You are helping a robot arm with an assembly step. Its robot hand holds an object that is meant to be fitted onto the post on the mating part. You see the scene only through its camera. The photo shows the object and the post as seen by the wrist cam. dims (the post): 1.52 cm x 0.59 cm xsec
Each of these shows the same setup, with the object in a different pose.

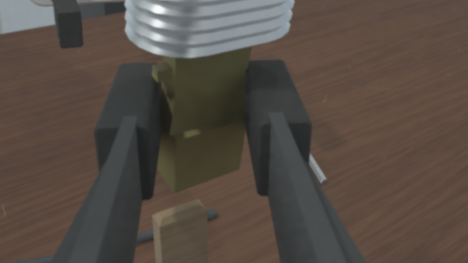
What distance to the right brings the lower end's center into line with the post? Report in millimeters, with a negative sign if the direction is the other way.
-5.7

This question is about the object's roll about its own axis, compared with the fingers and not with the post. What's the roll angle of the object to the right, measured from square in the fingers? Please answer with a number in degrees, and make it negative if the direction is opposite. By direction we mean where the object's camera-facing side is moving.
29

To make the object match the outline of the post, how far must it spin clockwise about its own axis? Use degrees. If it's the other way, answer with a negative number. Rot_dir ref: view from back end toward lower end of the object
3

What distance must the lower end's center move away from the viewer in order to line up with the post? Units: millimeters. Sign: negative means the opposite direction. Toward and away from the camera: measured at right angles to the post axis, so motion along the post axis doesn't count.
-0.4
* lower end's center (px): (197, 167)
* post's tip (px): (179, 208)

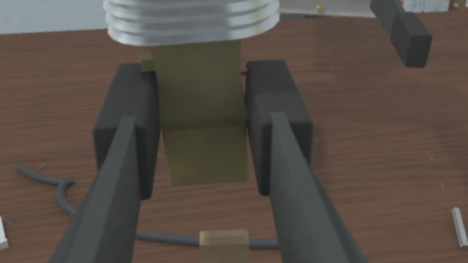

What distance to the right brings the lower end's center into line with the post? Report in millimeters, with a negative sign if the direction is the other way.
4.1

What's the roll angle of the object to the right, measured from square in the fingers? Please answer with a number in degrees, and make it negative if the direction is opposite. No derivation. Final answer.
-1

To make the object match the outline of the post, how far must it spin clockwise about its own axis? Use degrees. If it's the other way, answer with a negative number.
-1

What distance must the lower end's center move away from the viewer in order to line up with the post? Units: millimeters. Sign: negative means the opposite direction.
3.1
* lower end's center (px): (209, 169)
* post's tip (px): (224, 233)

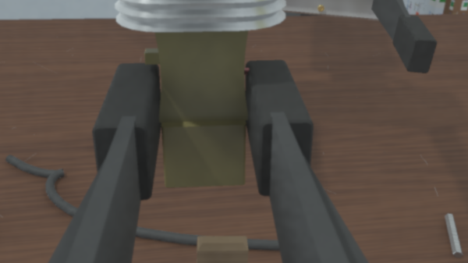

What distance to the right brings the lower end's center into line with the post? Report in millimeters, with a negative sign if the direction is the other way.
5.8

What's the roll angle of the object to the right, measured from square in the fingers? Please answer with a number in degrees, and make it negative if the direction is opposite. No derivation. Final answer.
0

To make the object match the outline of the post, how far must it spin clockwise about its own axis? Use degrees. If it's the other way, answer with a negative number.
0

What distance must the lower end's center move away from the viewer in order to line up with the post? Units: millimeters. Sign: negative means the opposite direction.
0.6
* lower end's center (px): (204, 173)
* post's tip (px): (222, 239)

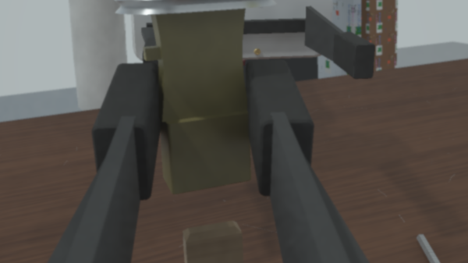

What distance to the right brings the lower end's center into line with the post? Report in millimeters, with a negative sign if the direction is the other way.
0.5

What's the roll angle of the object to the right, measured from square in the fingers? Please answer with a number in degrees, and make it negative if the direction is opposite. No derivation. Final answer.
16

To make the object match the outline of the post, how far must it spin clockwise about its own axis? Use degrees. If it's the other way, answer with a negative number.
5

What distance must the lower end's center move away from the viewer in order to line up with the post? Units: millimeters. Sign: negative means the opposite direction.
-3.2
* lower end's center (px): (206, 178)
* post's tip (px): (211, 226)

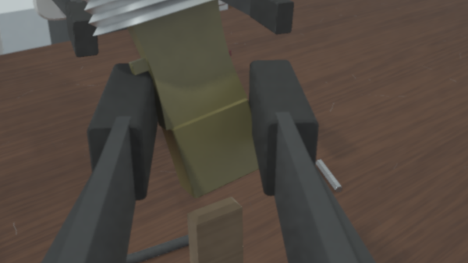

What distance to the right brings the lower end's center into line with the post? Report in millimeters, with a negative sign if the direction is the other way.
-2.8

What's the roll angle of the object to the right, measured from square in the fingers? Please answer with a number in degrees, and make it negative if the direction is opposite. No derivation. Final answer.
21

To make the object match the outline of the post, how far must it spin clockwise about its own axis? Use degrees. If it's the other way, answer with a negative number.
-5

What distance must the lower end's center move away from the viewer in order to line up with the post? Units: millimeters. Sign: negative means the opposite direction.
6.1
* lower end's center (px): (223, 175)
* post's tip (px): (214, 206)

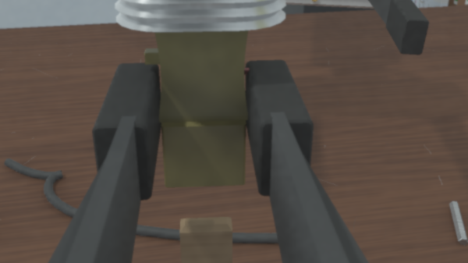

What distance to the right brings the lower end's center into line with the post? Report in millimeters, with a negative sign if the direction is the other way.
0.0

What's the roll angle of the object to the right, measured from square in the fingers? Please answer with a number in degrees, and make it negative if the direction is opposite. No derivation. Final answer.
0

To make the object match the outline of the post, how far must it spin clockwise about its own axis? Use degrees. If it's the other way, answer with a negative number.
0

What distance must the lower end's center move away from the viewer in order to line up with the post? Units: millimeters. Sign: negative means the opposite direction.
0.0
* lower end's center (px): (204, 173)
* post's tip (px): (205, 221)

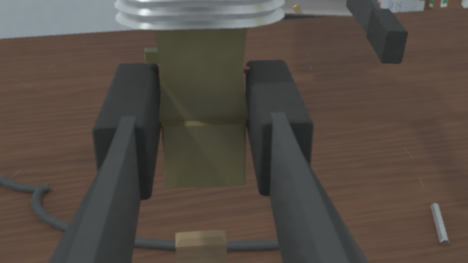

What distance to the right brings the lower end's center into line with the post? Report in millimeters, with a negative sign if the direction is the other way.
-1.8

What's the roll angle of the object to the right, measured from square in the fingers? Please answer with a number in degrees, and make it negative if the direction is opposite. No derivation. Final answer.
0

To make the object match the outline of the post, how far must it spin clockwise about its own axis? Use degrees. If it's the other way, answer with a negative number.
-3

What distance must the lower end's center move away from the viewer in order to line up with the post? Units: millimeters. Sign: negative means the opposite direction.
2.9
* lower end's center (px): (205, 174)
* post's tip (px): (200, 234)
